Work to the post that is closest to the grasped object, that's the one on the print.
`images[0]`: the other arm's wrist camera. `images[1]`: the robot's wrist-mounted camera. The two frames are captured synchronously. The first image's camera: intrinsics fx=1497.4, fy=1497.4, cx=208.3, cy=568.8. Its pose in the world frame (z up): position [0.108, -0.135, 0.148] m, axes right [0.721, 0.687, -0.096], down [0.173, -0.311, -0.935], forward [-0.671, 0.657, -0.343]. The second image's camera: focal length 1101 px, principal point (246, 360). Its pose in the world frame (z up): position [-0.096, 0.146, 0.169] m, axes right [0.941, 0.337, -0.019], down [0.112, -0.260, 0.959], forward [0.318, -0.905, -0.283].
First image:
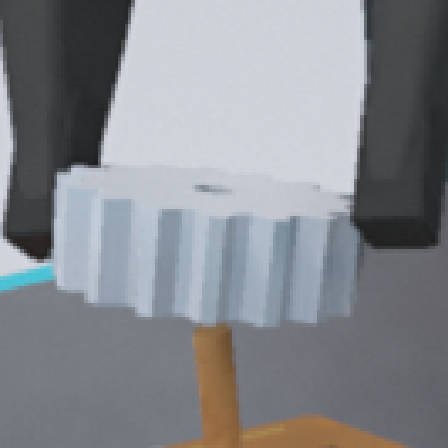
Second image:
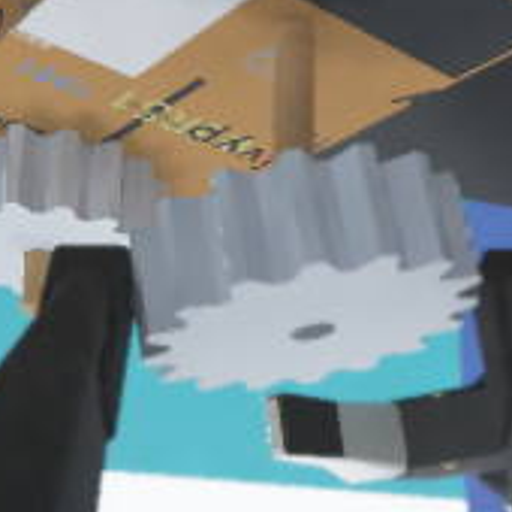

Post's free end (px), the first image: (211, 323)
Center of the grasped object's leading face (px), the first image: (204, 288)
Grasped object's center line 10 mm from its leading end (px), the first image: (211, 219)
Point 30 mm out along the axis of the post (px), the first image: (191, 111)
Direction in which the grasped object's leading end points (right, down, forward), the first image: [-0.10, 0.92, 0.39]
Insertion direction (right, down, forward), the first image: [0.10, 0.93, 0.34]
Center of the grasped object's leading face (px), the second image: (292, 232)
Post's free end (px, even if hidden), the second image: (293, 191)
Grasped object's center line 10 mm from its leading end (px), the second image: (307, 302)
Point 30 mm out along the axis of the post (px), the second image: (291, 412)
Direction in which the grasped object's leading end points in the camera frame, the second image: [-0.17, -0.93, 0.31]
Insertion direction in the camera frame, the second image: [0.02, -0.96, 0.28]
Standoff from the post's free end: 5.4 mm
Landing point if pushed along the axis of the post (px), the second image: (292, 194)
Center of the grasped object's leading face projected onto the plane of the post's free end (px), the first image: (208, 324)
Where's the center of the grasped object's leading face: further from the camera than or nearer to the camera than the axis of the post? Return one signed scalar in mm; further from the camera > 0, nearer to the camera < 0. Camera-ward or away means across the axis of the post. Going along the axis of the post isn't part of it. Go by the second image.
1.2
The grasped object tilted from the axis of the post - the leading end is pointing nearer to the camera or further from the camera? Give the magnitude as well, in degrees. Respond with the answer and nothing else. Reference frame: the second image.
2° further
